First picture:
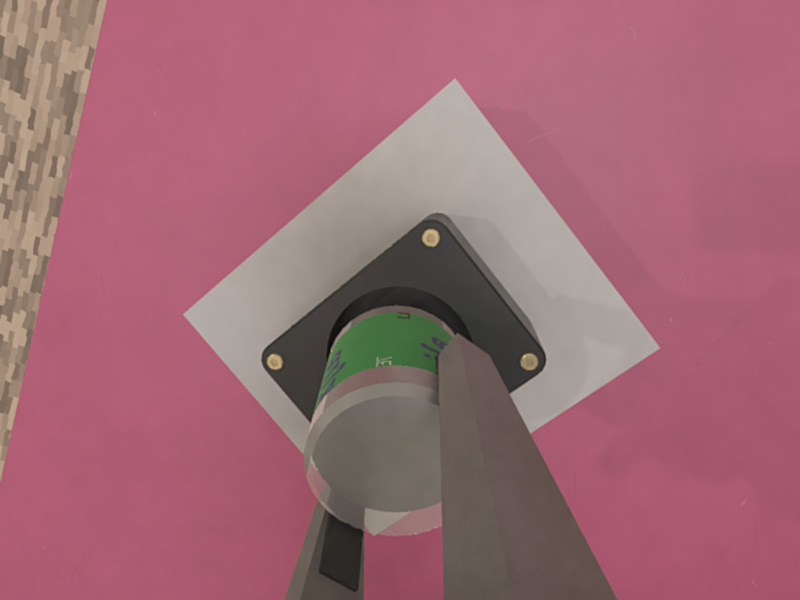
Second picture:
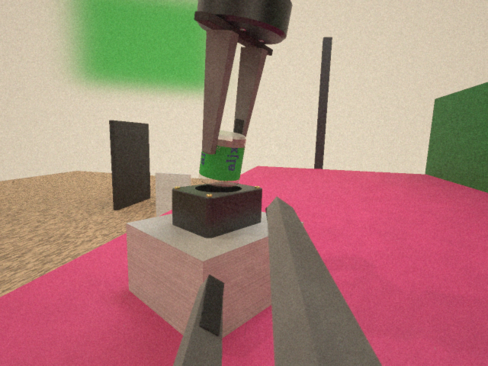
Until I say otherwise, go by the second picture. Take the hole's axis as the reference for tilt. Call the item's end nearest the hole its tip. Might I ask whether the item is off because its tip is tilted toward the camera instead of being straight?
No
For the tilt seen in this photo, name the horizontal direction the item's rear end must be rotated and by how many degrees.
Left, 7°
